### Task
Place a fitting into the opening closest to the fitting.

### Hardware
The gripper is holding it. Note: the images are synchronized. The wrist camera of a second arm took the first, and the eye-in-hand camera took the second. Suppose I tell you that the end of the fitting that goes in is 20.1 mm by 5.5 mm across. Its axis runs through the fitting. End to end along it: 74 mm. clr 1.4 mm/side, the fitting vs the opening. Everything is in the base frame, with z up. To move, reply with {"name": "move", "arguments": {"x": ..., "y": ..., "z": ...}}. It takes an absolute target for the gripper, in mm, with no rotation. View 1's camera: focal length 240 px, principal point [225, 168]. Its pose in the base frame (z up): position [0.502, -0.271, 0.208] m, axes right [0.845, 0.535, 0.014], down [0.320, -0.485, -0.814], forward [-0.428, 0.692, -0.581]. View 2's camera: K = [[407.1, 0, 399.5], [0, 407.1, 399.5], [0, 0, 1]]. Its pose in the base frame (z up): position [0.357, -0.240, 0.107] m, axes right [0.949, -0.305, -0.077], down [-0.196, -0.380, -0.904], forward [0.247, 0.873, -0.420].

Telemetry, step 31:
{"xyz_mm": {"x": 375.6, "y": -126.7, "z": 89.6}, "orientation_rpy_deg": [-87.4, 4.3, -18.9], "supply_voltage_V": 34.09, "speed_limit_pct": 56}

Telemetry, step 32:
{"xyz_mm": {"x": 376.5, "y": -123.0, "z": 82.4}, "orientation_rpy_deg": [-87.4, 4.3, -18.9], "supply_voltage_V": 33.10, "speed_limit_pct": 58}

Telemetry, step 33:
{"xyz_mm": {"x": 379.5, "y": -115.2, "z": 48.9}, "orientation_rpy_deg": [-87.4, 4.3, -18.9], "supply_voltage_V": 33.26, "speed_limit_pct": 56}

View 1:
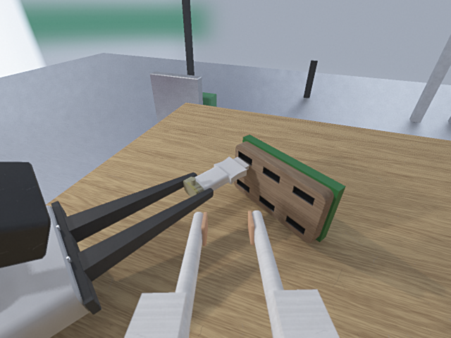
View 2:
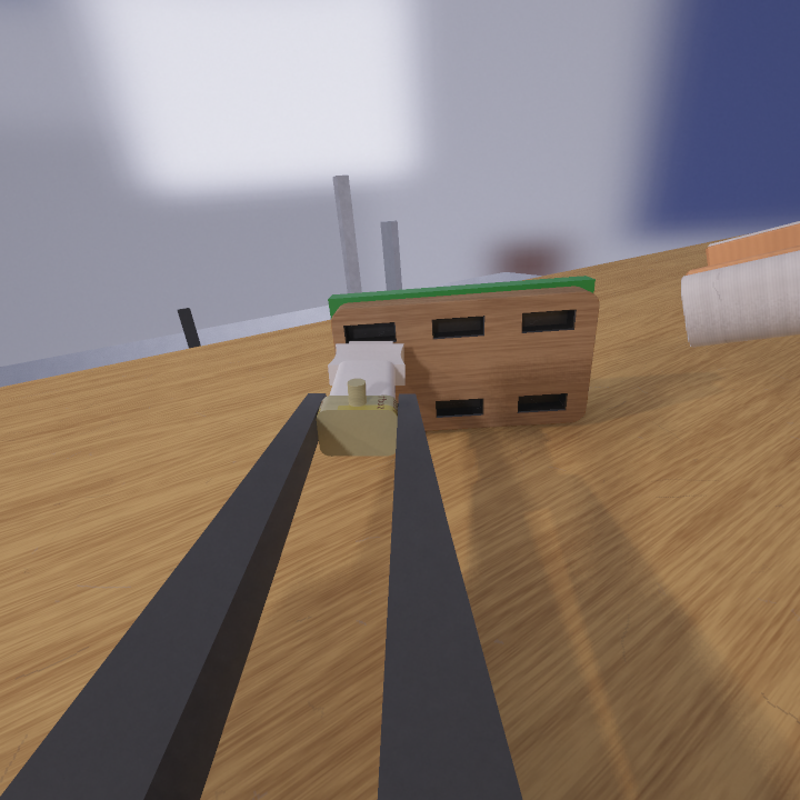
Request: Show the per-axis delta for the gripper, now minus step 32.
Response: {"x": 3.0, "y": 7.8, "z": -33.5}

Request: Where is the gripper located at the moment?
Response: {"x": 379.5, "y": -115.2, "z": 48.9}
